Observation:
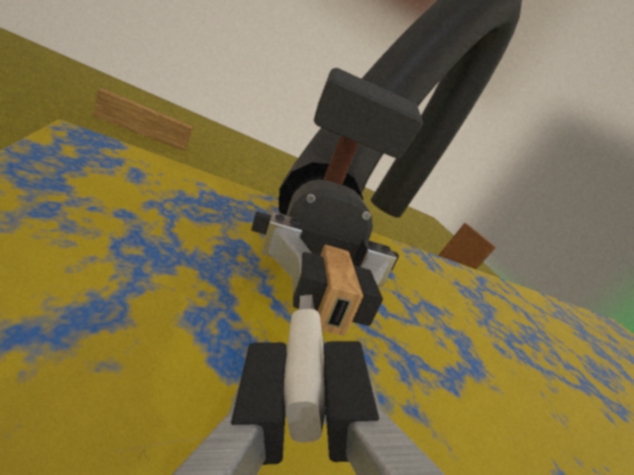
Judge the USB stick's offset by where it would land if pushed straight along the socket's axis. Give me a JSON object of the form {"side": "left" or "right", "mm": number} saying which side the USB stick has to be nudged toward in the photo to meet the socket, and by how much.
{"side": "right", "mm": 11.5}
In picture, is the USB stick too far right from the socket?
No
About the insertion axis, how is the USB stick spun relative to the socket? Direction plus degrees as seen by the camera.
CCW 24°
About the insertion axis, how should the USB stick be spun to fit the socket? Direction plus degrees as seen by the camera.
CW 24°
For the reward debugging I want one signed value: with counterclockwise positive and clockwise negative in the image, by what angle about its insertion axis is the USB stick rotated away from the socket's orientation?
24°
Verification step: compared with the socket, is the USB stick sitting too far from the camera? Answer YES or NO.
NO
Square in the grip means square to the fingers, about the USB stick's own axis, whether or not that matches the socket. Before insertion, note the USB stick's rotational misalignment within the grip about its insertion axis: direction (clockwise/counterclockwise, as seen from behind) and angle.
Counterclockwise, 6°
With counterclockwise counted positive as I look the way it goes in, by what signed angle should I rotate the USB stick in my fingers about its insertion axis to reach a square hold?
-6°
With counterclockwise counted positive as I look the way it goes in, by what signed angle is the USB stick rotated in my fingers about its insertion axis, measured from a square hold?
6°
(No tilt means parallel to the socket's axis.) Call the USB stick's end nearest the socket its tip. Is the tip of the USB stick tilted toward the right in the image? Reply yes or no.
yes
